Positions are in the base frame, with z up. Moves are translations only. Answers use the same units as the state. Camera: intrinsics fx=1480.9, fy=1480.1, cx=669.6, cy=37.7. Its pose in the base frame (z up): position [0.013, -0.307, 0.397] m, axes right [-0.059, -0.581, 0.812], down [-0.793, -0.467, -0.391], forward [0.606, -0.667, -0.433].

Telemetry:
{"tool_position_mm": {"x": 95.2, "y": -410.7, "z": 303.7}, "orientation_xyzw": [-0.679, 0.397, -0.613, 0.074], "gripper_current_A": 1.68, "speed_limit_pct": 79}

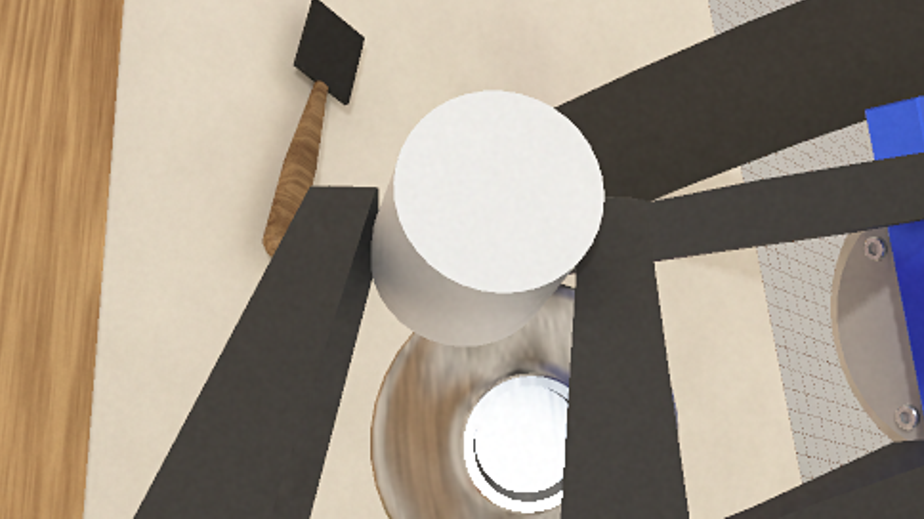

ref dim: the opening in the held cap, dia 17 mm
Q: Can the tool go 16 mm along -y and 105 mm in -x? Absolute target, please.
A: {"x": -9.8, "y": -426.7, "z": 303.7}

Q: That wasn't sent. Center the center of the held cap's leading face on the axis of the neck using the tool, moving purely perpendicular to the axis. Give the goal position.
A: {"x": 76.2, "y": -422.5, "z": 303.8}
